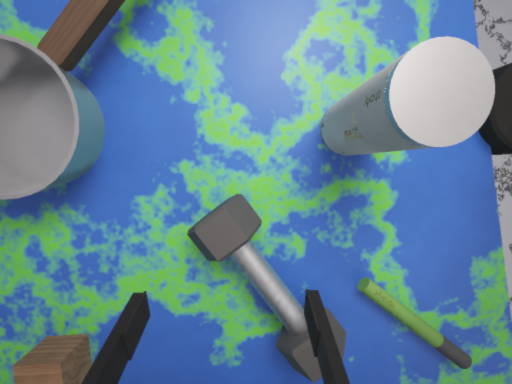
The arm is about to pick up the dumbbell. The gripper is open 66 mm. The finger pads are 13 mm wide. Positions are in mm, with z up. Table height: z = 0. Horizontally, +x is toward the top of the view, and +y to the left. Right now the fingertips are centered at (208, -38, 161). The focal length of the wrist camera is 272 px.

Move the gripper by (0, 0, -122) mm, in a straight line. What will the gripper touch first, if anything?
The dumbbell

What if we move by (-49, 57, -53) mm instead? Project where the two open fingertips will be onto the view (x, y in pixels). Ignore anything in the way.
(92, 335) and (197, 333)

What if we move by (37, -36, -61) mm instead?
(239, 198) and (342, 197)
